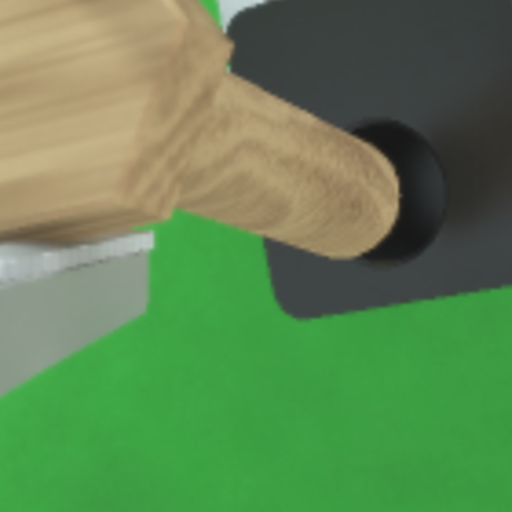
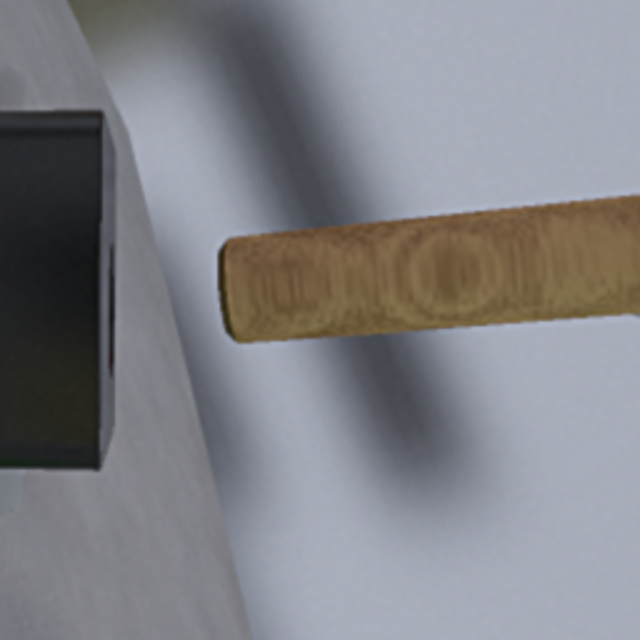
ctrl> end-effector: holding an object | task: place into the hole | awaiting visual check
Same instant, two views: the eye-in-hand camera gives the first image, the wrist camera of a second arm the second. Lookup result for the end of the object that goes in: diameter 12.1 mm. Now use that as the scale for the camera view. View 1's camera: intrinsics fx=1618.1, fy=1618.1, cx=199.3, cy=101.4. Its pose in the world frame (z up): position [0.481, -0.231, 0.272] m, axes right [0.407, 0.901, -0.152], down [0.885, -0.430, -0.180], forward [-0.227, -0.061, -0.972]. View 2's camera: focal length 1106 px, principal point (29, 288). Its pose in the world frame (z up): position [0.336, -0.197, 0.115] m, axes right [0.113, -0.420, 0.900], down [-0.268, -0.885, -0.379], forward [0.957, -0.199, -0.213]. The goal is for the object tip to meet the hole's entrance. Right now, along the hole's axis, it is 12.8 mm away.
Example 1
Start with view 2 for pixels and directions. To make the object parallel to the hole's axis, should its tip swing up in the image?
Yes
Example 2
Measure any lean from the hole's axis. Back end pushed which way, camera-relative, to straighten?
Away from the camera.
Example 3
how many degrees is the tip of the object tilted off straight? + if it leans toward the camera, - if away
-11°
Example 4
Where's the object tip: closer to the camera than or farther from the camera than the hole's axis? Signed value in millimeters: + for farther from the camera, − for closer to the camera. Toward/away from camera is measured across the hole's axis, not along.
+0.4
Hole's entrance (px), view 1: (377, 193)
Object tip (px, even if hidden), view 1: (346, 200)
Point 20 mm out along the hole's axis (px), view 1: (295, 204)
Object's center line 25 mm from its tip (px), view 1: (244, 157)
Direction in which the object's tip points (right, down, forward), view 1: [0.44, 0.20, 0.87]
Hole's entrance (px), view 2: (111, 310)
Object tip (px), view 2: (224, 291)
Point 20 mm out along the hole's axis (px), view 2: (289, 311)
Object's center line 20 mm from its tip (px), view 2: (409, 274)
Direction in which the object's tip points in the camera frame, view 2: [-0.95, 0.09, 0.31]
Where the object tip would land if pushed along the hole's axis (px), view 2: (111, 290)
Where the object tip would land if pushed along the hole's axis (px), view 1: (395, 193)
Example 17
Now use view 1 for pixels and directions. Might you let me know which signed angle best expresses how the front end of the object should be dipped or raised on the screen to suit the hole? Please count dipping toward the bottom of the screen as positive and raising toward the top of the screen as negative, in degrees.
-12°
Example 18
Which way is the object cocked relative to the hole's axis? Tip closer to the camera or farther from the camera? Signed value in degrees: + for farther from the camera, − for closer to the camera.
+5
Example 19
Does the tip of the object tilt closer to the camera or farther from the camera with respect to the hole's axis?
Farther
